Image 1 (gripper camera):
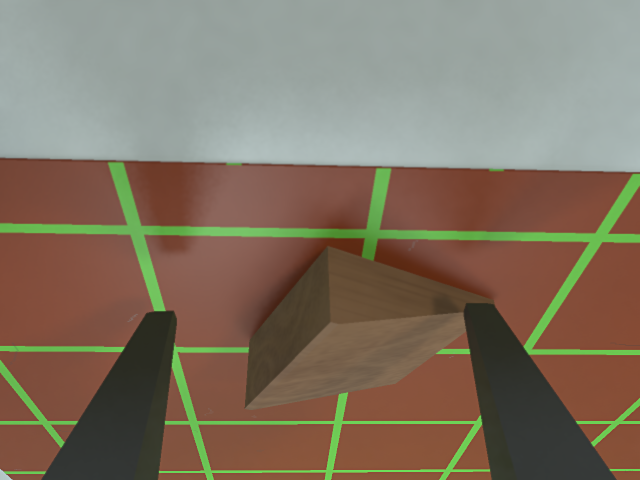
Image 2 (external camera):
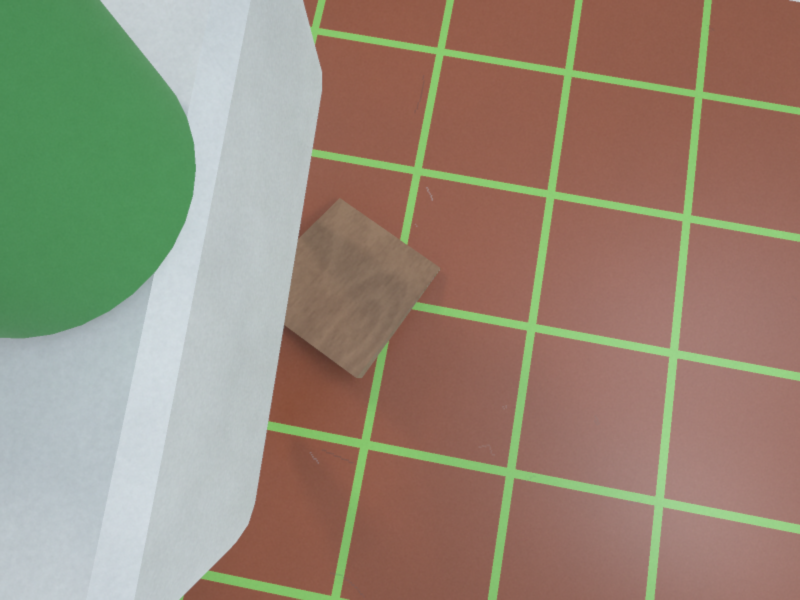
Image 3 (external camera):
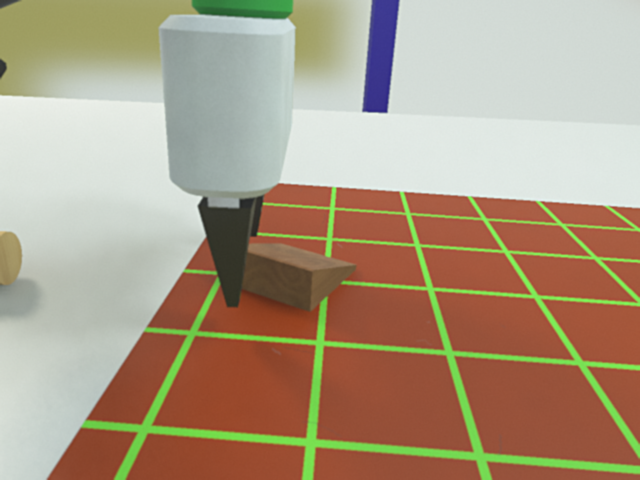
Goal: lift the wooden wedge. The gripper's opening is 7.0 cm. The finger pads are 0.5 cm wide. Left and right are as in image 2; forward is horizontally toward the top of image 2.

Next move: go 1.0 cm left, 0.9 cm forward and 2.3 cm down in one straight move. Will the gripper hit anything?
Yes
